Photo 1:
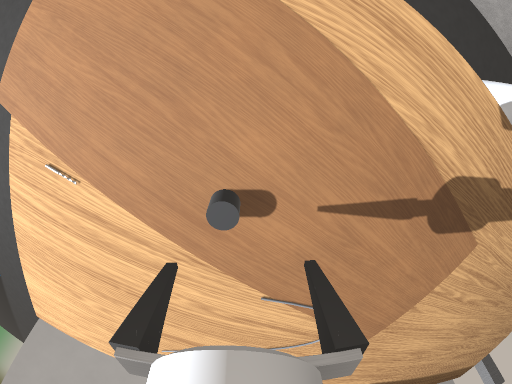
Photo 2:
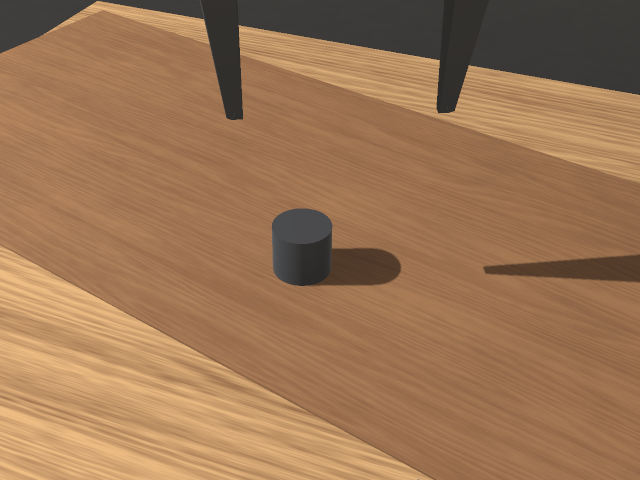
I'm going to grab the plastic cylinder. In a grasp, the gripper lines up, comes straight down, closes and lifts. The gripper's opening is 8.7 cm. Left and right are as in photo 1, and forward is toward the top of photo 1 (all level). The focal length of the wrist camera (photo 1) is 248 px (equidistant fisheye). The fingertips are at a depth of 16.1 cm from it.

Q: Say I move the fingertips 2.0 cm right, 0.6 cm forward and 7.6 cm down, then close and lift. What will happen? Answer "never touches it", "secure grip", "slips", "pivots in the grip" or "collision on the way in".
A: collision on the way in
